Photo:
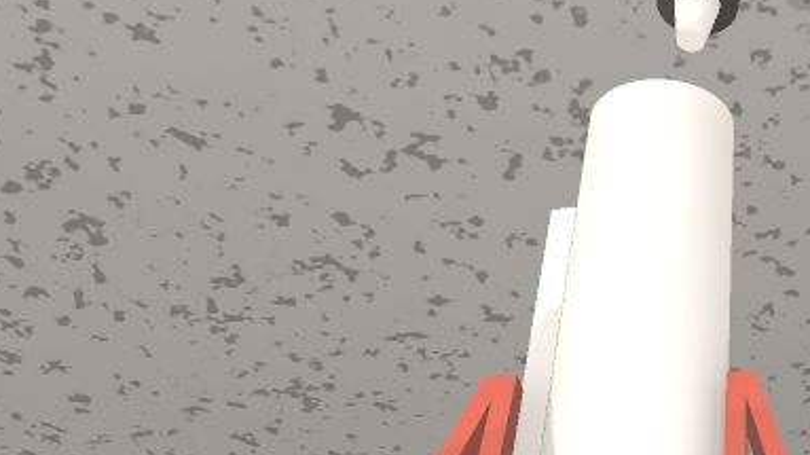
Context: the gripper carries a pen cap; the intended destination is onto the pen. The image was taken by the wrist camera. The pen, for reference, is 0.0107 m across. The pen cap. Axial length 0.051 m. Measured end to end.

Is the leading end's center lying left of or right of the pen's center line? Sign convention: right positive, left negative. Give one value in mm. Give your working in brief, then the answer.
Leading end at (662, 123), pen at (690, 40)
Gap along the axis ≈ 11.3 mm
Pushed straight on, it lands at (676, 53)
Its miss has a component of 11.9 px left
Scale that way ≈ 8.93 px/mm
Offset = 11.9 / 8.93 = 1.3 mm
=> -1.3
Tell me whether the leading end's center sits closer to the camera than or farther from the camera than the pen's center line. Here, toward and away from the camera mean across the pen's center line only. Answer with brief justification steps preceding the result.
Leading end at (662, 123), pen at (690, 40)
Gap along the axis ≈ 11.3 mm
Pushed straight on, it lands at (676, 53)
Its miss has a component of 14.9 px farther from the camera
Scale that way ≈ 6.69 px/mm
Offset = 14.9 / 6.69 = 2.2 mm
=> farther
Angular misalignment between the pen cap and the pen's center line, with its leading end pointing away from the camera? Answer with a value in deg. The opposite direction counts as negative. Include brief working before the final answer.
Leading end at (662, 123)
30 mm back along its center line: (638, 404)
If it were straight, that would be at (612, 383)
The difference has a component of 20.1 px farther from the camera
At about 6.44 px/mm, that's 20.1 / 6.44 = 3.1 mm
Its tail end leans asin(3.1 / 30) = 6° that way, so its leading end points closer to the camera
=> -6
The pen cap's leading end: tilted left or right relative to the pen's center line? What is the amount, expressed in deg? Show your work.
Leading end at (662, 123)
30 mm back along its center line: (638, 404)
If it were straight, that would be at (612, 383)
The difference has a component of 30.1 px right
At about 12.11 px/mm, that's 30.1 / 12.11 = 2.5 mm
Its tail end leans asin(2.5 / 30) = 5° that way, so its leading end points left
=> 5° left
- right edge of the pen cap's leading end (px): (733, 131)
